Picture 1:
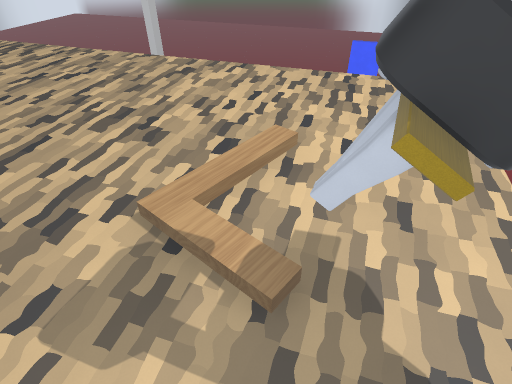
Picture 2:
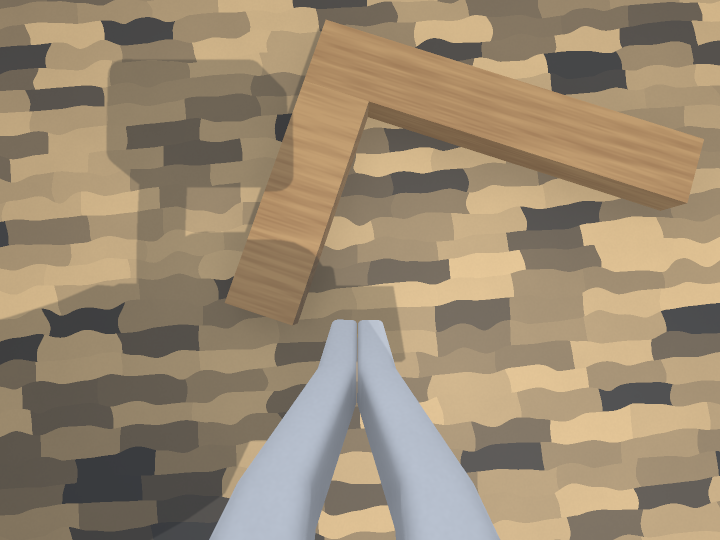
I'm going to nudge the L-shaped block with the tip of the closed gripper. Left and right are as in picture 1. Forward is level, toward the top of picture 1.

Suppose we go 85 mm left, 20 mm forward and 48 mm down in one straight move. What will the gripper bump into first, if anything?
The L-shaped block
